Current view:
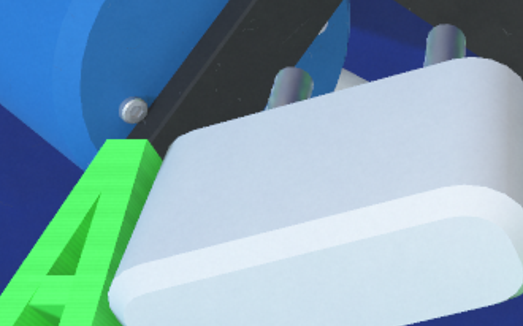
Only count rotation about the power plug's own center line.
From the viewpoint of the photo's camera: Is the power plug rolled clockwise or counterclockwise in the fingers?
counterclockwise
